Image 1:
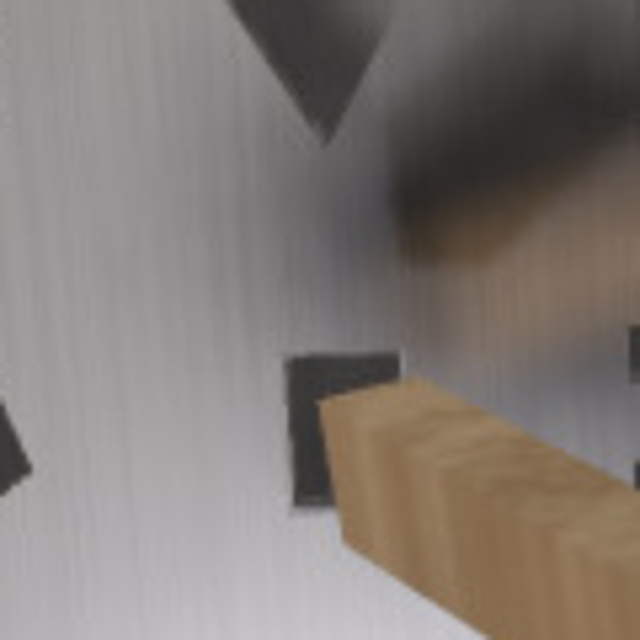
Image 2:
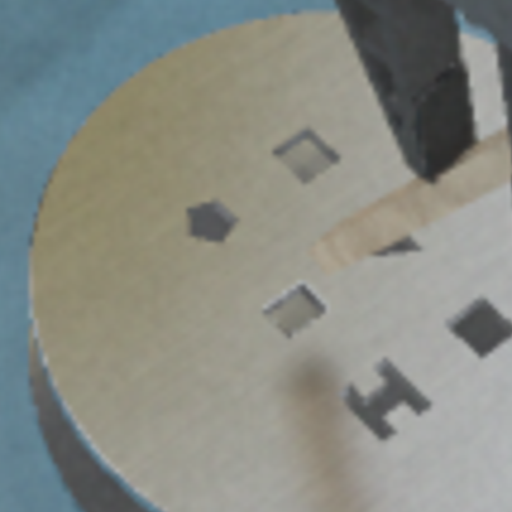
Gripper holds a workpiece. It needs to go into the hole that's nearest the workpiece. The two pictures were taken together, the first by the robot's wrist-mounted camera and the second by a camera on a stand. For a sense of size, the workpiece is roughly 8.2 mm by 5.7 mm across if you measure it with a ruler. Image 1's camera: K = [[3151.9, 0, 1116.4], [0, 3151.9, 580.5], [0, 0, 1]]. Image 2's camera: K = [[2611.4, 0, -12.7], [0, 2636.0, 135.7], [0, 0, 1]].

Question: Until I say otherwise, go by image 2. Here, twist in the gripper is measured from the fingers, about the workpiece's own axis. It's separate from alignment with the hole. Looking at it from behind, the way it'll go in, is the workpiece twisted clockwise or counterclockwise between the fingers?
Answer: counterclockwise
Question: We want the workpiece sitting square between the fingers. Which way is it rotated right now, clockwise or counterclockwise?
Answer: Right now it's rotated counterclockwise, by 5°.
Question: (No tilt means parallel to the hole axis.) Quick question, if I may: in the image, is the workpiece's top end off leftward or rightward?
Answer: It is off 18° rightward.
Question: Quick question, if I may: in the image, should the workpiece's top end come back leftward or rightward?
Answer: It should come back 18° leftward.
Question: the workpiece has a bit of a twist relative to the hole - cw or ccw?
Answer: ccw
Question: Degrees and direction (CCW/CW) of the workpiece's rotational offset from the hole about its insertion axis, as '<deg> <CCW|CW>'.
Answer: 6 CCW
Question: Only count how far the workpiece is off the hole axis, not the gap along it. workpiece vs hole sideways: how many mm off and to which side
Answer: 5 mm, right
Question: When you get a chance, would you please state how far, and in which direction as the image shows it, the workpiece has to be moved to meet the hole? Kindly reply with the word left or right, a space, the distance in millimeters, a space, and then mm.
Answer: left 5 mm
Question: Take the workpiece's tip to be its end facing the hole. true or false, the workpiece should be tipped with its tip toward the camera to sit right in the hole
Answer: true
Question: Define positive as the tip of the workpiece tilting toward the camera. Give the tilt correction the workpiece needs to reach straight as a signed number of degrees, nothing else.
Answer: 18
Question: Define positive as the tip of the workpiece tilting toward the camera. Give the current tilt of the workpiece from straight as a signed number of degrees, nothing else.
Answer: -18
